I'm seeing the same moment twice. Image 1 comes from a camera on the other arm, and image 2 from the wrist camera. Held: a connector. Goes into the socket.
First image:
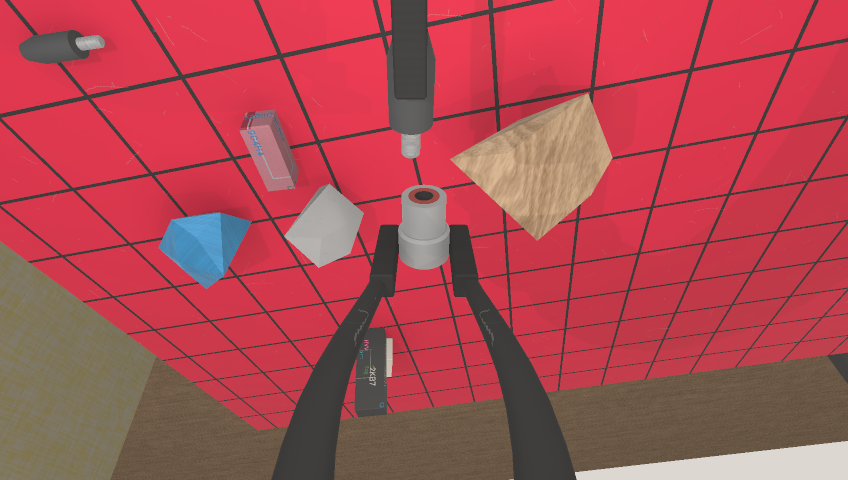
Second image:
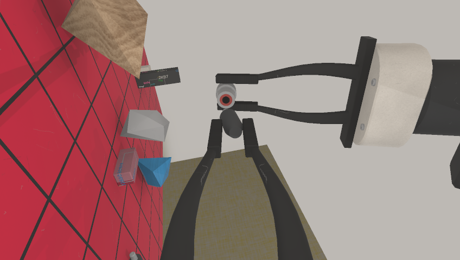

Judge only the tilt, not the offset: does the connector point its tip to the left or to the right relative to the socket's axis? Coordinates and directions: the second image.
left

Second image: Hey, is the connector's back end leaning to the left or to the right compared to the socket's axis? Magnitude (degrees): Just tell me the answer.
right, 10 deg

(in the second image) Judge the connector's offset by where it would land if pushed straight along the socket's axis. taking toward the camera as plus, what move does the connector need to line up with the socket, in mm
+3.9 mm

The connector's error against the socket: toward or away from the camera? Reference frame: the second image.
Away

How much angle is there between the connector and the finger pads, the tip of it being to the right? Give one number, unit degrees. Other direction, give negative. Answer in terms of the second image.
-10

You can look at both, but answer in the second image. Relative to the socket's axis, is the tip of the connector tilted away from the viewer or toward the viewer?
away

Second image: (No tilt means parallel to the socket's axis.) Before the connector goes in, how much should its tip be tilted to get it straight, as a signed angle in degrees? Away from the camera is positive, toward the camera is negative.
-2°

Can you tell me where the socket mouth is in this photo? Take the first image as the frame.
[424, 195]

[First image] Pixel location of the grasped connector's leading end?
[410, 154]

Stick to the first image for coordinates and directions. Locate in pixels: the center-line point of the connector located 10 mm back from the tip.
[410, 125]

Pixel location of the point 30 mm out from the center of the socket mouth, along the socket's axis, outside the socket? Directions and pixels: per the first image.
[424, 101]

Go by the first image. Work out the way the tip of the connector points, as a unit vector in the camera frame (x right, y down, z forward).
[-0.02, 0.69, 0.73]

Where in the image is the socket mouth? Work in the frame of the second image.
[225, 100]

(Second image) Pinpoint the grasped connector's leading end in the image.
[225, 111]

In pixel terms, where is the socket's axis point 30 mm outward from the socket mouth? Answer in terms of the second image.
[225, 115]

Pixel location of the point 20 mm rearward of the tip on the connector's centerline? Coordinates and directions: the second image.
[230, 122]

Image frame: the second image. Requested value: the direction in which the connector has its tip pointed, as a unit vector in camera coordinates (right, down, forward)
[-0.18, -0.42, 0.89]

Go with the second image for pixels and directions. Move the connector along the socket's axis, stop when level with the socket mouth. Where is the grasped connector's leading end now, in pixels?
[226, 104]

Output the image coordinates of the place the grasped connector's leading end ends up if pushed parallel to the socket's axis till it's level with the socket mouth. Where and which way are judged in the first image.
[411, 195]
